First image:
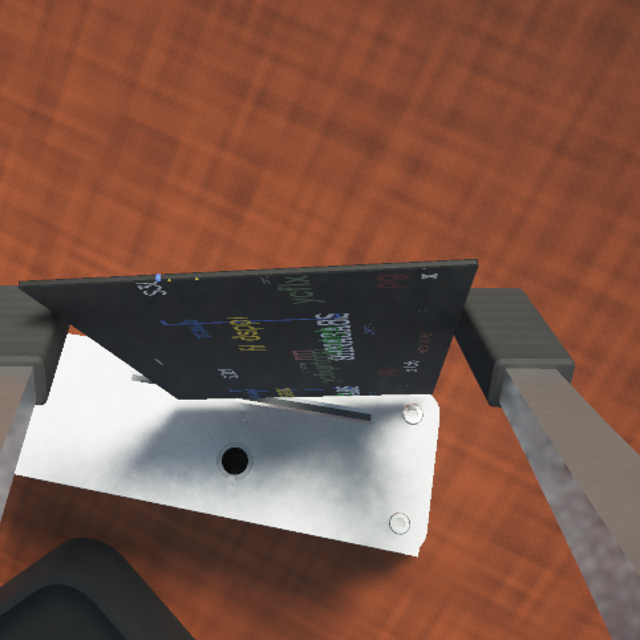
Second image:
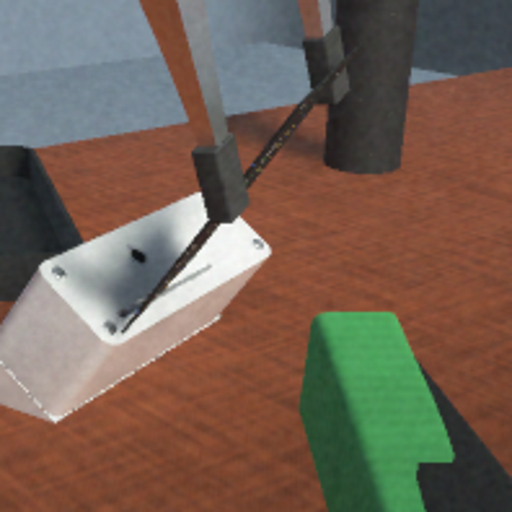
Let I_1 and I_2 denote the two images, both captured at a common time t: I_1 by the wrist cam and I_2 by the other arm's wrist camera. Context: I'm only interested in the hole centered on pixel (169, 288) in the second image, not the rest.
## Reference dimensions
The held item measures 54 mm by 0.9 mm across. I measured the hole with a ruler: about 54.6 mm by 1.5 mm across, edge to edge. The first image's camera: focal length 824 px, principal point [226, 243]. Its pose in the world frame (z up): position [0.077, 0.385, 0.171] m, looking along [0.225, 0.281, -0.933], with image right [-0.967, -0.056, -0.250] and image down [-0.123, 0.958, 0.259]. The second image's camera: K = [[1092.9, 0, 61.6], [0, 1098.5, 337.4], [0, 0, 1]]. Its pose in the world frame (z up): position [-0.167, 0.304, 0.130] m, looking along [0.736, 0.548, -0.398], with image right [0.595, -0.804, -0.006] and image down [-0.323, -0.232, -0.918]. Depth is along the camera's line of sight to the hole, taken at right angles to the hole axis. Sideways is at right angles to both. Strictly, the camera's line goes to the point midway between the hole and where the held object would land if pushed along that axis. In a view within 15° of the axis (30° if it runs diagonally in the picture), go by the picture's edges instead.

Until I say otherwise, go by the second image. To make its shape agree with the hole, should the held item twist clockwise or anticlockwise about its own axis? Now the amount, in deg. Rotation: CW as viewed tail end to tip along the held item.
11 degrees clockwise
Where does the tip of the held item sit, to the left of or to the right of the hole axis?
Left
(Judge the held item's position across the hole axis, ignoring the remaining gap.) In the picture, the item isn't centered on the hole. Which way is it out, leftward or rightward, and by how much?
Leftward, 1.4 mm
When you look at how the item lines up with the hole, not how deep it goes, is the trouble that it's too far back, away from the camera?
No
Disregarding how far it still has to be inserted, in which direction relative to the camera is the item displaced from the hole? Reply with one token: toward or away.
toward
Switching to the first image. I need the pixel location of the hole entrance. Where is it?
[246, 396]
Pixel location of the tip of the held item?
[302, 395]
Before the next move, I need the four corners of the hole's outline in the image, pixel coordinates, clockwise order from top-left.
[135, 374], [367, 413], [366, 420], [133, 380]
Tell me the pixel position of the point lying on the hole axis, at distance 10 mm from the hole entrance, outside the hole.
[239, 388]
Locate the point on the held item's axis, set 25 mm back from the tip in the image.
[290, 372]
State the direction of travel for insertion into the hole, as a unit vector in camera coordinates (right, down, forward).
[0.17, 0.33, 0.93]
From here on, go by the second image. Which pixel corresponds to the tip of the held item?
[159, 293]
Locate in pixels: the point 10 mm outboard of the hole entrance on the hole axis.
[186, 266]
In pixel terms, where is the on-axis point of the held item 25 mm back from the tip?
[203, 236]
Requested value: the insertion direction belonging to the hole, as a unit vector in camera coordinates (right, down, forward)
[-0.45, 0.62, 0.64]
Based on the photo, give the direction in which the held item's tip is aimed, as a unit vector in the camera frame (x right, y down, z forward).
[-0.45, 0.62, 0.64]
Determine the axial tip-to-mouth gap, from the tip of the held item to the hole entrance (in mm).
4.9
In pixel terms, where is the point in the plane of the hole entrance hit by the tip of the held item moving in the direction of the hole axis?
[151, 303]
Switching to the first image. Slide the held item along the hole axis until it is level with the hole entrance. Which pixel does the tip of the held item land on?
[304, 398]
